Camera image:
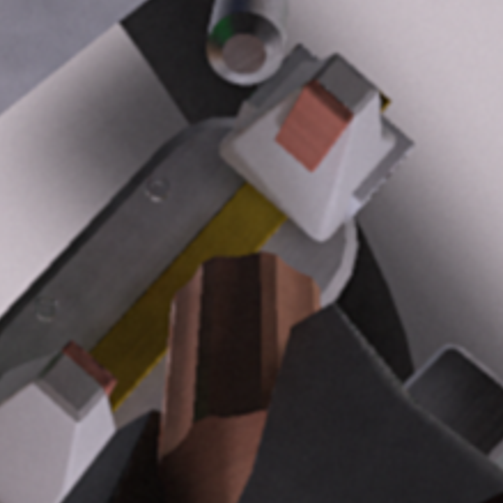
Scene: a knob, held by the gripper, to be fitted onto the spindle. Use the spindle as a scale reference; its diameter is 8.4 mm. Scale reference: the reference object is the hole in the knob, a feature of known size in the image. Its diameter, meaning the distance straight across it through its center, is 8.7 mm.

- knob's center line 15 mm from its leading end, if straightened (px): [238, 411]

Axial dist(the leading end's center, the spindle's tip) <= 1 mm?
no
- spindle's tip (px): [244, 54]
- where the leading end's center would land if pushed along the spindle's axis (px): [264, 167]
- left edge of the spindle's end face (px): [222, 51]
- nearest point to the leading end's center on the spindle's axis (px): [223, 185]

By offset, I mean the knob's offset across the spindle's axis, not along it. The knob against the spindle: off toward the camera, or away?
away

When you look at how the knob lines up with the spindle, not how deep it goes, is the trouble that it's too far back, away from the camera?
Yes
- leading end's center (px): [249, 313]

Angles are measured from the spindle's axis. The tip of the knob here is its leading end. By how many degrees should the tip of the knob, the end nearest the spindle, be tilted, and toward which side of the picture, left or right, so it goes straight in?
3.1° to the right

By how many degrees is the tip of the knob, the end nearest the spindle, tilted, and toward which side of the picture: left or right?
3.1° to the left
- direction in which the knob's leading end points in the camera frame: [0.00, -0.51, 0.86]
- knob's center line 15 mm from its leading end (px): [247, 413]
